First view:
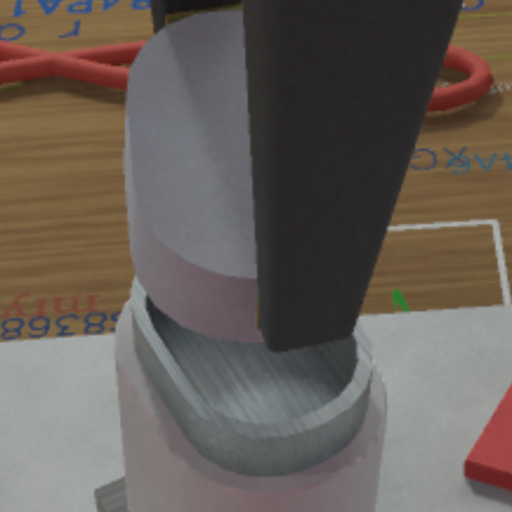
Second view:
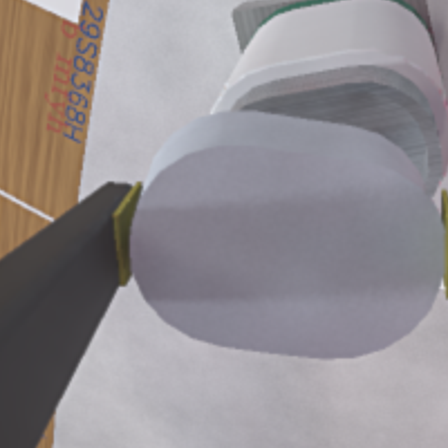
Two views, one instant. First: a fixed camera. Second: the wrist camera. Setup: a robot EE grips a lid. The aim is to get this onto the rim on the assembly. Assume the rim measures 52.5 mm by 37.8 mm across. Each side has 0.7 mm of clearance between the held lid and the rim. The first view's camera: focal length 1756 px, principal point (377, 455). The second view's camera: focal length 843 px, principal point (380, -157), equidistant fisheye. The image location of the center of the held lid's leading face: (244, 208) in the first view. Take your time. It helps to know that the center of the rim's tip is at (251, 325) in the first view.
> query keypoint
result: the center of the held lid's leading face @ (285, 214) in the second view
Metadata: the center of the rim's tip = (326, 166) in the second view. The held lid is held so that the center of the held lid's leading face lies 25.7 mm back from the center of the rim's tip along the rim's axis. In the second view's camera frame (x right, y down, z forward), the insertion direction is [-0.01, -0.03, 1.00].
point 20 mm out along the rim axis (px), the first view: (252, 256)
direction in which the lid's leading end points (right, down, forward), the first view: [-0.15, 0.46, 0.88]
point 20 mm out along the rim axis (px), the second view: (320, 204)
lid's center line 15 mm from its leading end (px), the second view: (288, 247)
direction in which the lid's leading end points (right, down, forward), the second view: [-0.13, 0.01, 0.99]
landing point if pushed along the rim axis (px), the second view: (297, 164)
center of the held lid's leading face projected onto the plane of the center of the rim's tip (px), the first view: (242, 298)

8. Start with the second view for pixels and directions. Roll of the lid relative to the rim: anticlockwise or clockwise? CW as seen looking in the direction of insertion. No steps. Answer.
clockwise

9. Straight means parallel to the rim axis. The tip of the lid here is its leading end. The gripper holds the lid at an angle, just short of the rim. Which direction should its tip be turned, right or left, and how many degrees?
Right, 7 degrees

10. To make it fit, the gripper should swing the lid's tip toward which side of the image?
Right

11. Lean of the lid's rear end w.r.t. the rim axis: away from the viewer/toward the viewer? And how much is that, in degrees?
4° toward

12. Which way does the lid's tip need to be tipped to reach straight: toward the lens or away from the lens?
Toward the lens, by 4°.

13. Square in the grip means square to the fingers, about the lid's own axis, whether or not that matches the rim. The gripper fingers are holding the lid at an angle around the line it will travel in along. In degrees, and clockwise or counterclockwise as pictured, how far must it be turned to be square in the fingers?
11 degrees, counterclockwise

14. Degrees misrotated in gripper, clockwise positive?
+11°
